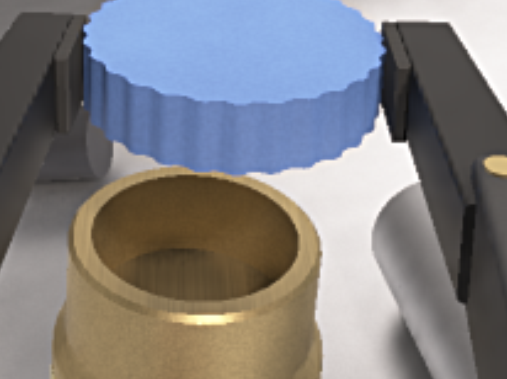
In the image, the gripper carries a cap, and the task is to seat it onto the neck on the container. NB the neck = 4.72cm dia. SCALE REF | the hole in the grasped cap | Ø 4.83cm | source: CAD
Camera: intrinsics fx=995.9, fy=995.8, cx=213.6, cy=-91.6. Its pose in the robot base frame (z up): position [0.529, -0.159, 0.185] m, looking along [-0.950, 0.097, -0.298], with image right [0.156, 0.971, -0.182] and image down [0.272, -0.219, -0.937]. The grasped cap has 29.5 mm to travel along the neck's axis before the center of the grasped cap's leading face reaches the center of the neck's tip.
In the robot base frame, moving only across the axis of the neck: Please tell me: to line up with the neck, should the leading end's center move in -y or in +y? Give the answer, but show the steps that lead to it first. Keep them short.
Move right ≈ -4.5 mm, along [0.19, 0.95, -0.25]
Move away from the camera ≈ 1.1 mm, along [-0.98, 0.19, -0.02]
y: -4.5 × 0.95 + 1.1 × 0.19 = -4.1 mm
Final answer: -y

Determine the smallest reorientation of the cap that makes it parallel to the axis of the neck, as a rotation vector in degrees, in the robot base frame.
[-2, 0, 0]

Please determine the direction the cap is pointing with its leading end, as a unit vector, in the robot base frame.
[-0.02, -0.22, -0.98]

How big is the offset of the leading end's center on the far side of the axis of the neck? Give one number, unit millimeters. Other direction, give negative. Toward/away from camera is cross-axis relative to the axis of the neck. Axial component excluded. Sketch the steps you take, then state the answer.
Leading end at (231, 94), neck at (195, 232)
Gap along the axis ≈ 29.5 mm
Pushed straight on, it lands at (219, 237)
Its miss has a component of 3.7 px toward the camera
Scale that way ≈ 3.26 px/mm
Offset = 3.7 / 3.26 = 1.1 mm
Final answer: -1.1

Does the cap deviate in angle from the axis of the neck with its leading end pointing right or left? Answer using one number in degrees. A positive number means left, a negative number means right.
-2

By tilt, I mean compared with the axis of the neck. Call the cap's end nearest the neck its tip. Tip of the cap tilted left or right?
Right
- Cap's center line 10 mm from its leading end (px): (233, 42)
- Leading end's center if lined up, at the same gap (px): (205, 89)
